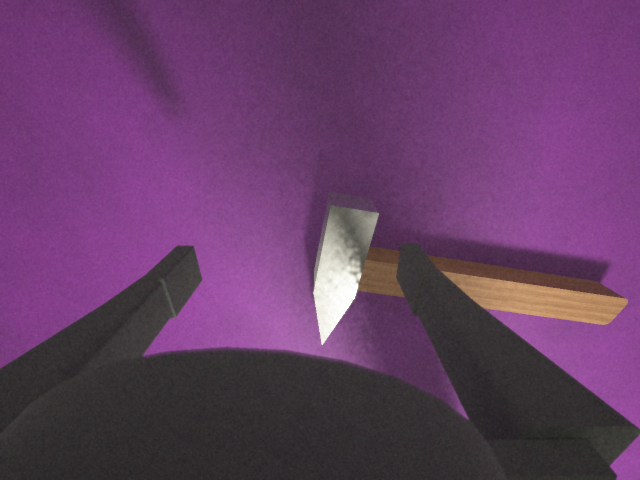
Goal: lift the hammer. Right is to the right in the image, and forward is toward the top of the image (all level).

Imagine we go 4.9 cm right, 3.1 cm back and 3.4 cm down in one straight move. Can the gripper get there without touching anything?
Yes.
